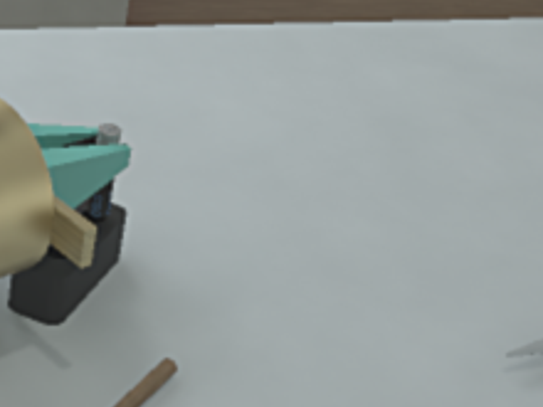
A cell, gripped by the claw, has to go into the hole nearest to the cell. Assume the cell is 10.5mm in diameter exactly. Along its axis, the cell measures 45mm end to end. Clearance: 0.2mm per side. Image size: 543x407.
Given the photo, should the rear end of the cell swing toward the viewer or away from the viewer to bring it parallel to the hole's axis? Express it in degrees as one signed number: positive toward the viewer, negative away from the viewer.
-1

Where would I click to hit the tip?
[98, 211]

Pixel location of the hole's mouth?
[93, 215]

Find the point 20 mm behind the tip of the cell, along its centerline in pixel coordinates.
[103, 174]

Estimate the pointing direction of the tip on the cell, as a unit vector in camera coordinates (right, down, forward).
[-0.08, 0.79, 0.61]

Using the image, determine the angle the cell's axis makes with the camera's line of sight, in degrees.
57 deg

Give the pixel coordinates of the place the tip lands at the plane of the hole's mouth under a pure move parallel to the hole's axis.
[97, 216]
